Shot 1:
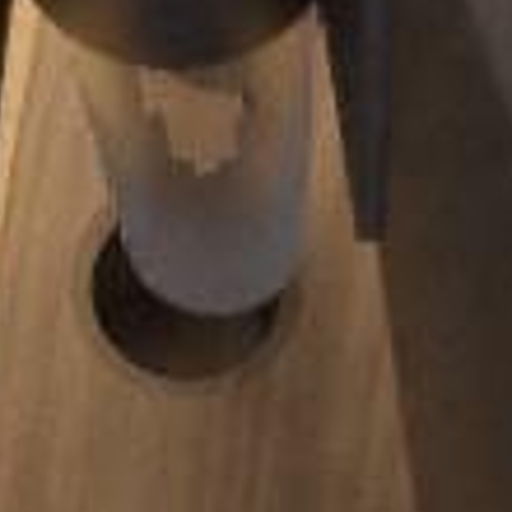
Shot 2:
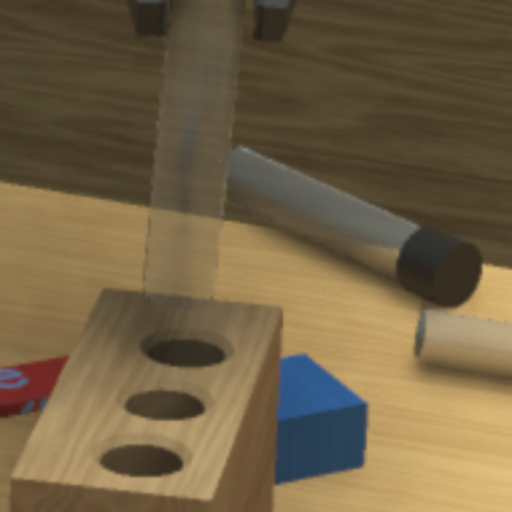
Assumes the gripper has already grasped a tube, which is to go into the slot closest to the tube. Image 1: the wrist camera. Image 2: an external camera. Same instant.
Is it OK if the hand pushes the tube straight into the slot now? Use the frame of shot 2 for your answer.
Not yet. Tilt the tube's rear end 3° left and 2° away from the camera, pivoting on its tip. Move the tube 2 mm right and 2 mm away from the camera. Then guide it straight in.
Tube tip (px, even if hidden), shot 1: (216, 226)
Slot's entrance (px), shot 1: (186, 285)
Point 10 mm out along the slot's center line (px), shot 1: (187, 260)
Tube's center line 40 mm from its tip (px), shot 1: (193, 50)
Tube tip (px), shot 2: (178, 295)
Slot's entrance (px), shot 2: (186, 347)
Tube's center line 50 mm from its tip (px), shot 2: (204, 26)
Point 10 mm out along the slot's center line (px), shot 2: (189, 295)
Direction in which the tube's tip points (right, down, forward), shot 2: [-0.09, 0.92, 0.37]
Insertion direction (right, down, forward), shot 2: [-0.04, 0.94, 0.34]
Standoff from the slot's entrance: 11 mm
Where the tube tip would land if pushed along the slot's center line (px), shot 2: (175, 352)
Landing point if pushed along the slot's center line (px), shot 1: (213, 255)
